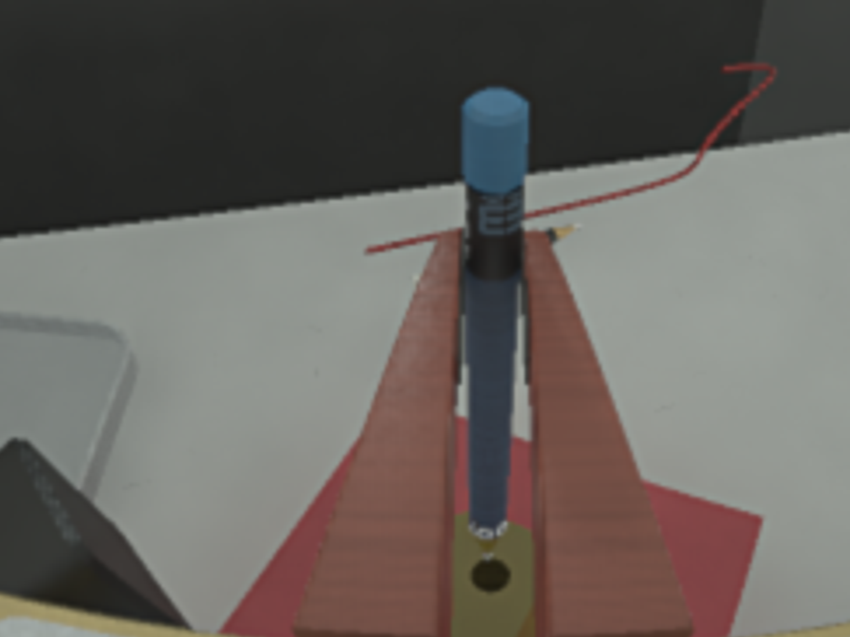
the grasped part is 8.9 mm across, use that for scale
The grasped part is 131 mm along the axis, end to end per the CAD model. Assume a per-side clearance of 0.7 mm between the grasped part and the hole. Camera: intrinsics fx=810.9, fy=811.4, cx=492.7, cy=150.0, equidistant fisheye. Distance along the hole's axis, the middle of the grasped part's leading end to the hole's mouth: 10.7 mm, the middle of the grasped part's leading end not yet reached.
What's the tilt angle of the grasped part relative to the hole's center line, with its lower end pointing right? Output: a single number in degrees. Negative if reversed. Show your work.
Lower end at (486, 558)
50 mm back along its center line: (489, 448)
If it were straight, that would be at (485, 452)
The difference has a component of 3.8 px right
At about 4.95 px/mm, that's 3.8 / 4.95 = 0.8 mm
Its top leans asin(0.8 / 50) = 1° that way, so its lower end points left
Answer: -1
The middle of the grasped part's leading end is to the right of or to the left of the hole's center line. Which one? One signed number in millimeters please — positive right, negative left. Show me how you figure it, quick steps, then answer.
Lower end at (486, 558), hole at (490, 575)
Gap along the axis ≈ 10.7 mm
Pushed straight in, it lands at (487, 575)
Its miss has a component of 3.3 px left
Scale that way ≈ 3.85 px/mm
Offset = 3.3 / 3.85 = 0.9 mm
Answer: -0.9
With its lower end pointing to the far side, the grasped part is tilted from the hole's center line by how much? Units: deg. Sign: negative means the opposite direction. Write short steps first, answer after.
Lower end at (486, 558)
50 mm back along its center line: (489, 448)
If it were straight, that would be at (485, 452)
The difference has a component of 3.5 px to the far side
At about 4.04 px/mm, that's 3.5 / 4.04 = 0.9 mm
Its top leans asin(0.9 / 50) = 1° that way, so its lower end points to the near side
Answer: -1
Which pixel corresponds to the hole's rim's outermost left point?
(470, 575)
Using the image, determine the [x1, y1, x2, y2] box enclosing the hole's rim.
[470, 558, 510, 592]
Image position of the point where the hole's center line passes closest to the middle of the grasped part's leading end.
(490, 558)
